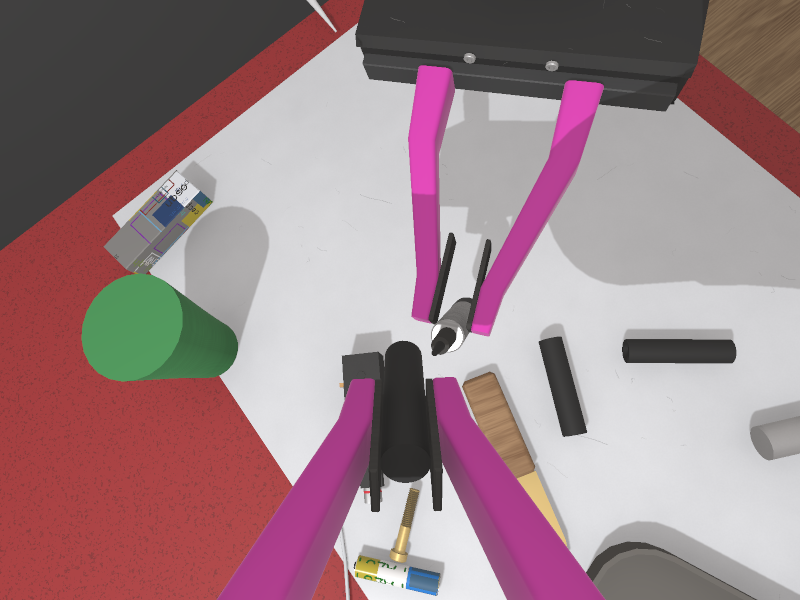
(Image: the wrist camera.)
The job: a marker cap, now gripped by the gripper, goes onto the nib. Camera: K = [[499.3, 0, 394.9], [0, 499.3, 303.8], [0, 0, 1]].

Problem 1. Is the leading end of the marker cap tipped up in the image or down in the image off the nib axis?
Up
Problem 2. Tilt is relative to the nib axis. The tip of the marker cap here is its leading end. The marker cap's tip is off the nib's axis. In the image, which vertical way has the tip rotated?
Up
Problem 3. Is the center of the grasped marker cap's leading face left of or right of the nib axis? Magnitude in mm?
9.5 mm left
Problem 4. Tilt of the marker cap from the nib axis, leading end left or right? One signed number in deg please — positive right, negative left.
-15
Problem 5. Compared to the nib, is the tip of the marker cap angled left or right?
Left.
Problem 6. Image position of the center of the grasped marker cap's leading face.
(403, 356)
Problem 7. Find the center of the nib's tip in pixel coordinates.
(434, 353)
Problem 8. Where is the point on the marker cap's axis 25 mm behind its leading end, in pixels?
(404, 399)
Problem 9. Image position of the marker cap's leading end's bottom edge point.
(403, 372)
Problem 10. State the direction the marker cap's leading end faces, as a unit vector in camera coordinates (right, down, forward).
[0.00, -0.42, 0.91]
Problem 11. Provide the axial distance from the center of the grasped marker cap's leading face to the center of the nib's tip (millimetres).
6.9
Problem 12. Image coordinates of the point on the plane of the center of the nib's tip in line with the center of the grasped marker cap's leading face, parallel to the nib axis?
(408, 351)
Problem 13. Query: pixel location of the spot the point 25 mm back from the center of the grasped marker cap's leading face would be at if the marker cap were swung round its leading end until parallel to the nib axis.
(381, 379)
